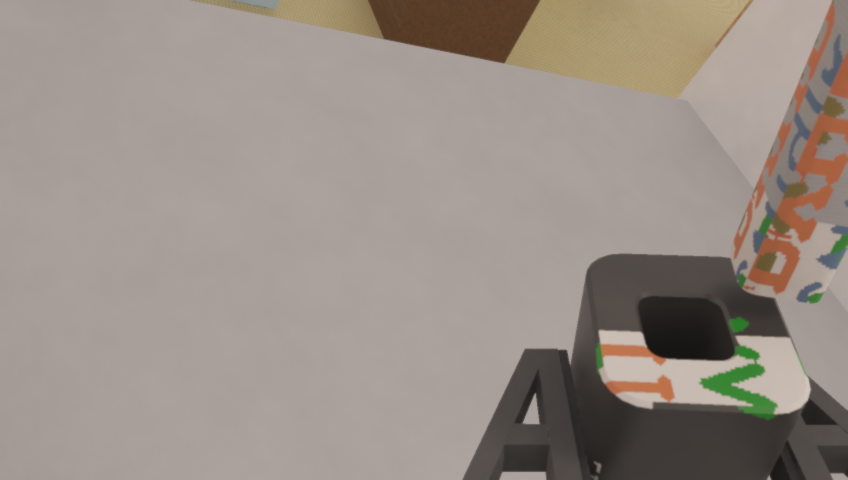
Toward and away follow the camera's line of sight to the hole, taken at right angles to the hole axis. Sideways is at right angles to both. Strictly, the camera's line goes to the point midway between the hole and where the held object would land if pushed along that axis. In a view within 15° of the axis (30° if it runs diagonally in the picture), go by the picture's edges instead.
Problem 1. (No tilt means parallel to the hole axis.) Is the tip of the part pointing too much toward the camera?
Yes

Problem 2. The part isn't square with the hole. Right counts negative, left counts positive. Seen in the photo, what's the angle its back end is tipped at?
-3.0°

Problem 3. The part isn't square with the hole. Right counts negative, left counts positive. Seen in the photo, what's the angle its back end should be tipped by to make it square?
3.0°

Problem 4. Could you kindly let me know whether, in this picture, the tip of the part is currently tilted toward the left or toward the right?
The tip is tilted toward the left.

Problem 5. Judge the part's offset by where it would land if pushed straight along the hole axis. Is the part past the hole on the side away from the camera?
Yes

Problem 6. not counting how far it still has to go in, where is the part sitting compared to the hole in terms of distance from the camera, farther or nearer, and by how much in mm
farther, 9.1 mm

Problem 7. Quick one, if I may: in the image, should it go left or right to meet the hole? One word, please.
left

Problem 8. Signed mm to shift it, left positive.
7.0 mm

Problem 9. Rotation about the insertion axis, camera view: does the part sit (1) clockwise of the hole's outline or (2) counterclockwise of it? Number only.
1
